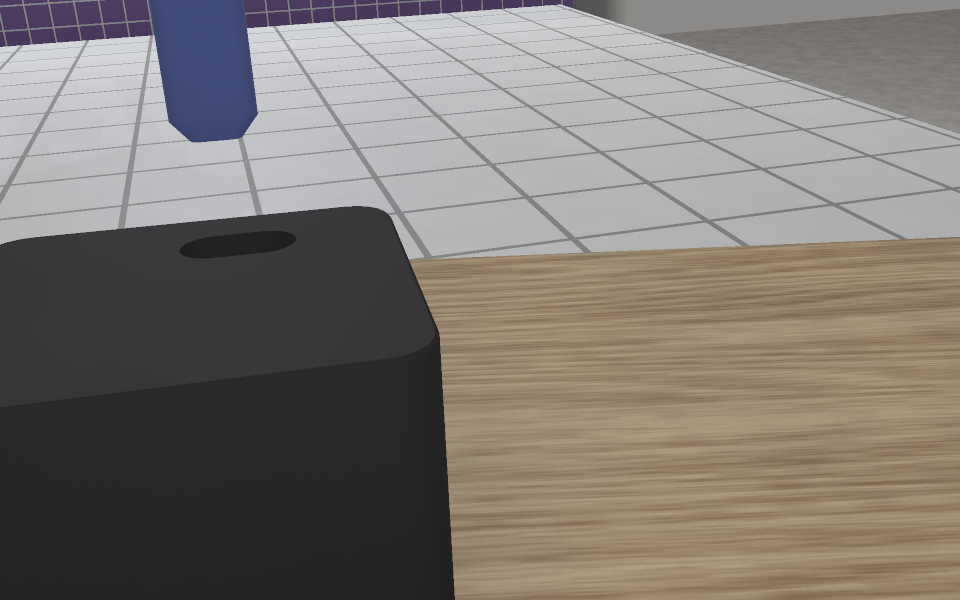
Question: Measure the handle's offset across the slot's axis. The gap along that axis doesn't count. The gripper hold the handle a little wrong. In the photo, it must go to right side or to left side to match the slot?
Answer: Right side
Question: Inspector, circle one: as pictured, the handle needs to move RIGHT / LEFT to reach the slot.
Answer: Right
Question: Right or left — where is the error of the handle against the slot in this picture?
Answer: Left
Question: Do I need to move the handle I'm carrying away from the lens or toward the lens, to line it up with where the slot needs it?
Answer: I need to move it away from the lens.
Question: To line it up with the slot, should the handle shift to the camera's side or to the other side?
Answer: the other side
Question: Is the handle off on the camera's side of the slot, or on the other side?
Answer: the camera's side
